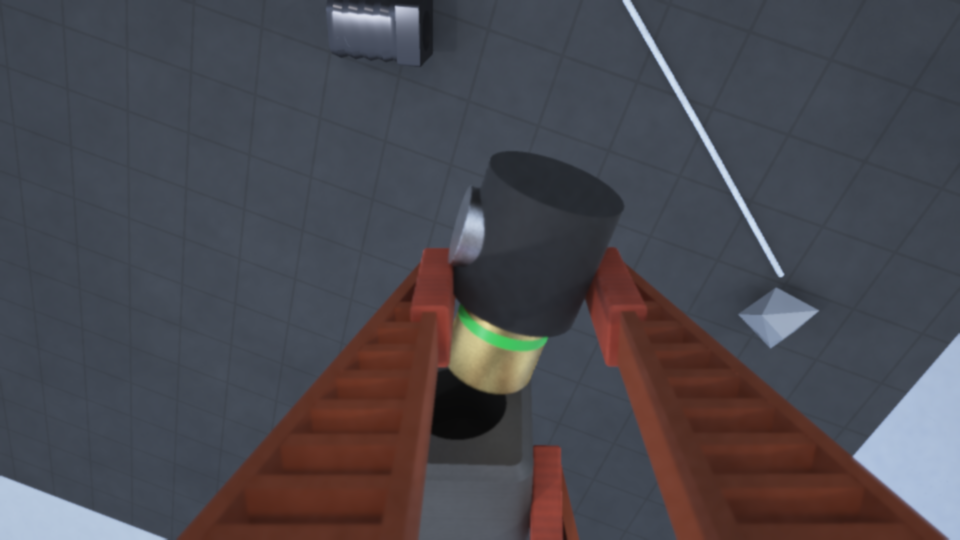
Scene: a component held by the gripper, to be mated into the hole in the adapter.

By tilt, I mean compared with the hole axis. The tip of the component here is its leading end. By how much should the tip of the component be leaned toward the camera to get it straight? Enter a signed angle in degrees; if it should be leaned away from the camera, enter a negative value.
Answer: -8.5°
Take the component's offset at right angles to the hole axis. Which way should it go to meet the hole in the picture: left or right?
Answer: Left
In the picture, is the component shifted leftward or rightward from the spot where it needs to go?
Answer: It's shifted rightward.
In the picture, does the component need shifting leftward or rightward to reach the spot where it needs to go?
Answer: It needs shifting leftward.
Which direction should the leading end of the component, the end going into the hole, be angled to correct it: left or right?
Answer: right
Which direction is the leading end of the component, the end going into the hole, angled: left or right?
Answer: left
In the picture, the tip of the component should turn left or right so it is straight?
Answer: right
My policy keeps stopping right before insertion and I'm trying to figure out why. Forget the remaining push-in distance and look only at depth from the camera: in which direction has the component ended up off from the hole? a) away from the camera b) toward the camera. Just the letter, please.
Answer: b
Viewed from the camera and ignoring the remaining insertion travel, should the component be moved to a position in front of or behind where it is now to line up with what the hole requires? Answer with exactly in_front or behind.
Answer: behind
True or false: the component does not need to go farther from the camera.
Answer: False
